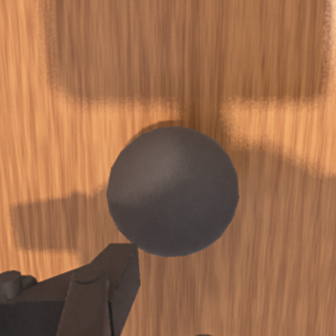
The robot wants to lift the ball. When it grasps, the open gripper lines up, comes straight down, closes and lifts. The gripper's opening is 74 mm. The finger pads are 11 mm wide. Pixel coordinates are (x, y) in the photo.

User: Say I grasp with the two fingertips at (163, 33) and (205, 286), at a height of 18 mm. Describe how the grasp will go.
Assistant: It's held firmly, and lifts cleanly.
